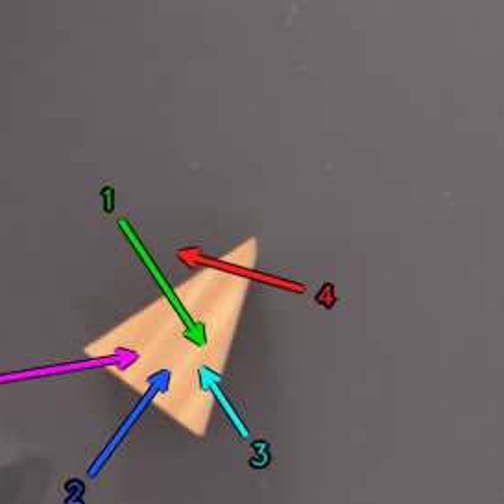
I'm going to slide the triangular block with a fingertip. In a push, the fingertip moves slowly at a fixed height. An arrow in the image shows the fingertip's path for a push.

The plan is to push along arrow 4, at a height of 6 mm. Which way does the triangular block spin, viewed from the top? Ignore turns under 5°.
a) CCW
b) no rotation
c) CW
a

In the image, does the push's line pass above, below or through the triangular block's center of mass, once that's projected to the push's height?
Above it

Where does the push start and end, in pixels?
From (301, 288) to (181, 253)
